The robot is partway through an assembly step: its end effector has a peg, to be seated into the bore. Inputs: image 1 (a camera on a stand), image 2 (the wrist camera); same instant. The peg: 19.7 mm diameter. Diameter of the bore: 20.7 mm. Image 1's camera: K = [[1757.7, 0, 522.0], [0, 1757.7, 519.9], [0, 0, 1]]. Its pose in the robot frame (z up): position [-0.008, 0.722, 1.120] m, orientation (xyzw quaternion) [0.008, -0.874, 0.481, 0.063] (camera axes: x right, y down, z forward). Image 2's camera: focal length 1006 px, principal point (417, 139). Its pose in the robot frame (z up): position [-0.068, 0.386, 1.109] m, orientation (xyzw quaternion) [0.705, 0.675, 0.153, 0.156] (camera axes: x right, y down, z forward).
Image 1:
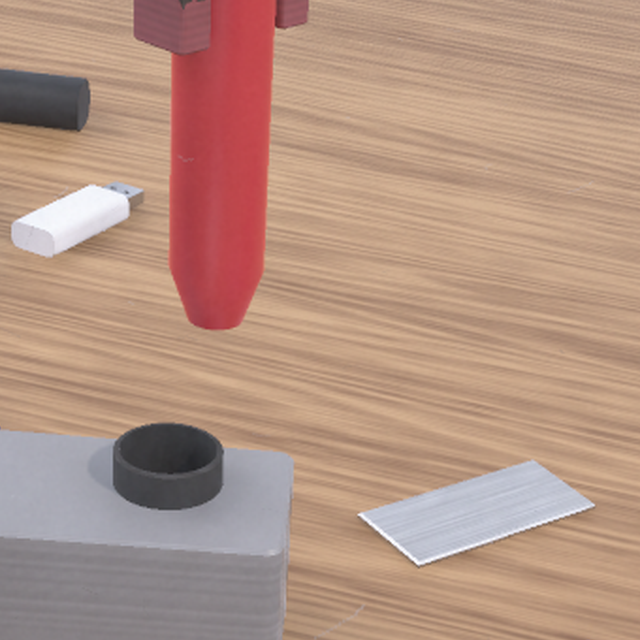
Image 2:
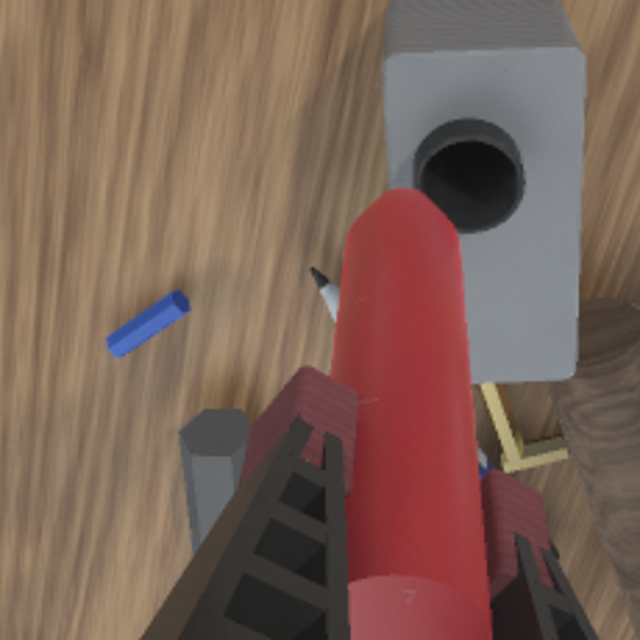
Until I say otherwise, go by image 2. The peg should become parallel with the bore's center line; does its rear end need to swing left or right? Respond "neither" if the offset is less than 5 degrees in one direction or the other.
neither
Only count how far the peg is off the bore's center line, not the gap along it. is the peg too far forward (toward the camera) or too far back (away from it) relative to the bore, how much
too far forward, 8.0 mm
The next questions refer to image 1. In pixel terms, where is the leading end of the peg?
(215, 317)
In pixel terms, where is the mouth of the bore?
(168, 448)
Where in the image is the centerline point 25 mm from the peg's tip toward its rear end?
(218, 208)
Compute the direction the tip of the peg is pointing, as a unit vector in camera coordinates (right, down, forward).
[-0.12, 0.84, 0.53]
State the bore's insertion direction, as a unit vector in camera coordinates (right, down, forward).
[-0.12, 0.84, 0.53]
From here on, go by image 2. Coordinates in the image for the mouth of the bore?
(469, 185)
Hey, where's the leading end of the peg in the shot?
(403, 216)
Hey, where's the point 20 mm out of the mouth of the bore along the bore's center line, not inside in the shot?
(474, 235)
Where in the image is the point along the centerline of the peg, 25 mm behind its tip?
(402, 294)
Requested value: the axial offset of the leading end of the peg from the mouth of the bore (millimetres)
25.5
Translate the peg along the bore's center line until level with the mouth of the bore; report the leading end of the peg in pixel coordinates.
(404, 154)
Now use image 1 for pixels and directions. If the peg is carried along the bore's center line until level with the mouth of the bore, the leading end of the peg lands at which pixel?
(212, 421)
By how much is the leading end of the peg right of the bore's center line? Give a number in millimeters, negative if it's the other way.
9.2
